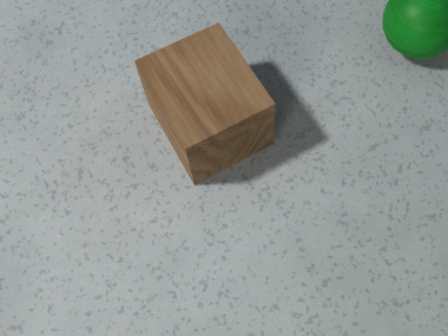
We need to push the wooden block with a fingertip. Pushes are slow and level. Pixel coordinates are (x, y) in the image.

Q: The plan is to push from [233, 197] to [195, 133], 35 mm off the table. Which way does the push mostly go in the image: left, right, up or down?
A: up

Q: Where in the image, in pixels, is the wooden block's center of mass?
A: [206, 104]

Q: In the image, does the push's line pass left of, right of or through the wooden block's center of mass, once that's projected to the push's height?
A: Left of it

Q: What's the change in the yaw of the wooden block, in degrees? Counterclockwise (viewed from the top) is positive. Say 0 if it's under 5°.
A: -16
